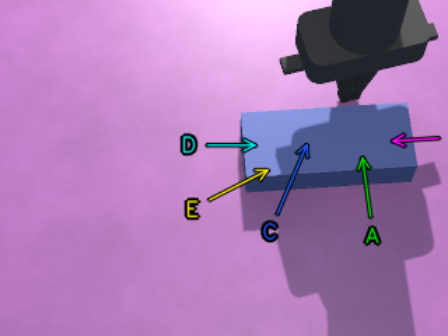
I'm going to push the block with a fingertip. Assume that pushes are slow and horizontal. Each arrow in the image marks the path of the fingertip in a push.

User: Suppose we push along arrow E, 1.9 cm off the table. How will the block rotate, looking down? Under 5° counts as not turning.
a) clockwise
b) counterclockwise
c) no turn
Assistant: c
